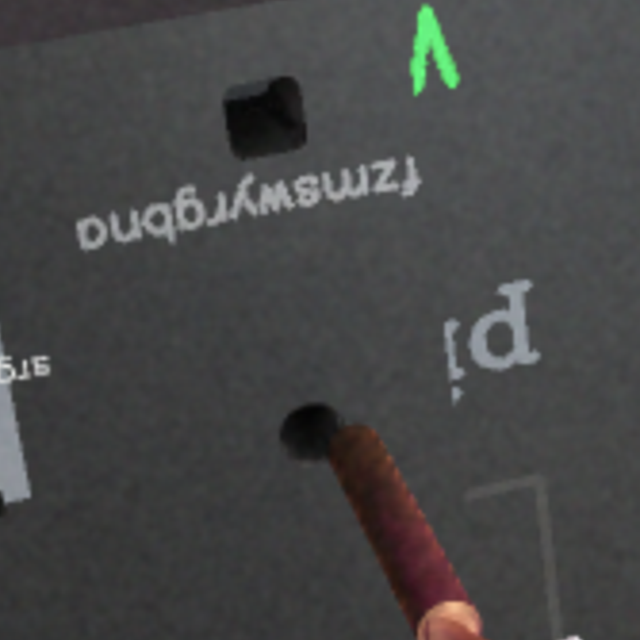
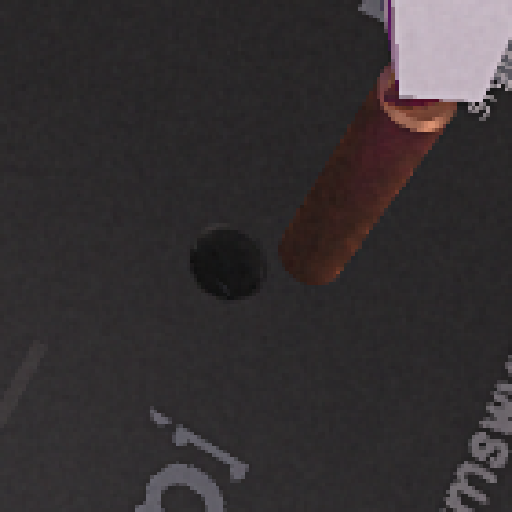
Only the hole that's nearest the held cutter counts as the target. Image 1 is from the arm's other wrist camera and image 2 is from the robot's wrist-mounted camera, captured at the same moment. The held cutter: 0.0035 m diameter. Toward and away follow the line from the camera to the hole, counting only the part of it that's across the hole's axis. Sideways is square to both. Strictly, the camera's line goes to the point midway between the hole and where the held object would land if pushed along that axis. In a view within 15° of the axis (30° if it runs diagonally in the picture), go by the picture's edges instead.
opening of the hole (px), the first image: (311, 434)
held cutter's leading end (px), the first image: (353, 447)
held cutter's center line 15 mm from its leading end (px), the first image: (409, 553)
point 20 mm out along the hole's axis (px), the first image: (377, 568)
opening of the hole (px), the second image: (227, 262)
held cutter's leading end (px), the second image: (310, 255)
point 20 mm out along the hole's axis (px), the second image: (292, 147)
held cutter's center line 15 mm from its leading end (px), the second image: (371, 162)
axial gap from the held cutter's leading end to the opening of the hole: 11 mm
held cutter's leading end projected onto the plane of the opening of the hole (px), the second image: (274, 308)
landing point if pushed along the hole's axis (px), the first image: (320, 384)

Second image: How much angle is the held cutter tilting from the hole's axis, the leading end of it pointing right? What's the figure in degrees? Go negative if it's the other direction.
0

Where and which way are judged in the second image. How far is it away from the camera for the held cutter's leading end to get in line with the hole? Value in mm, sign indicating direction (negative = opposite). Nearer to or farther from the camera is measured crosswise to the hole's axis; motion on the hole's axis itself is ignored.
1

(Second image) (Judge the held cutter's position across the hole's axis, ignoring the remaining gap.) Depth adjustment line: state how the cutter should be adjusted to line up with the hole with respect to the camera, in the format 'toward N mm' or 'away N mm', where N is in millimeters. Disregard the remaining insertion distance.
away 1 mm

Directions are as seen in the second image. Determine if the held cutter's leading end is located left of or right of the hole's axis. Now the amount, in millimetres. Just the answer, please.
4 mm right

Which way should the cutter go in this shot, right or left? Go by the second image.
It should go left.
